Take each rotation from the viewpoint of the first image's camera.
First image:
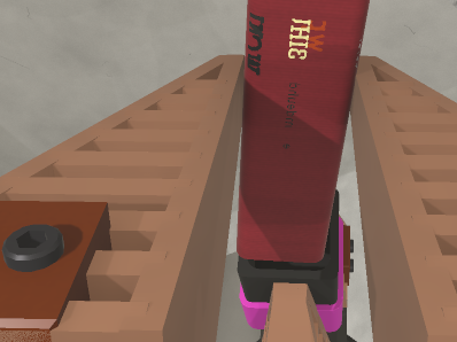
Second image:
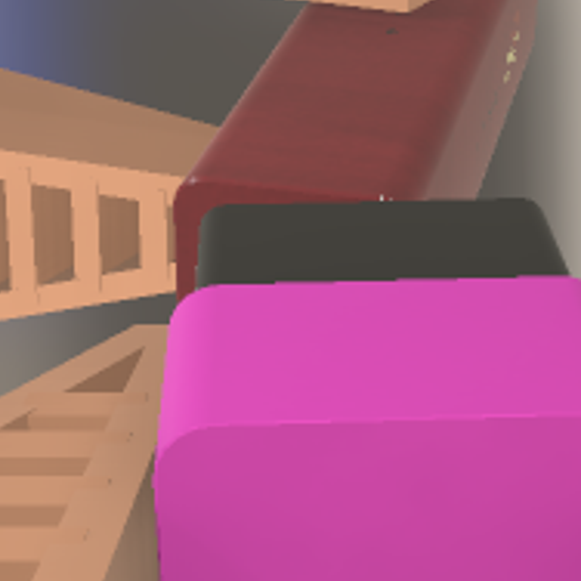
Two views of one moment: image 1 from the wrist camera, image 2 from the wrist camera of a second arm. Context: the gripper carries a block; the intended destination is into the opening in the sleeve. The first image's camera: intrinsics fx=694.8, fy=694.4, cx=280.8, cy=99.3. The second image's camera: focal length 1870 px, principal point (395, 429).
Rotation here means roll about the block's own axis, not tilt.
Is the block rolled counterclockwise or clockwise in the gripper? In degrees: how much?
0 deg
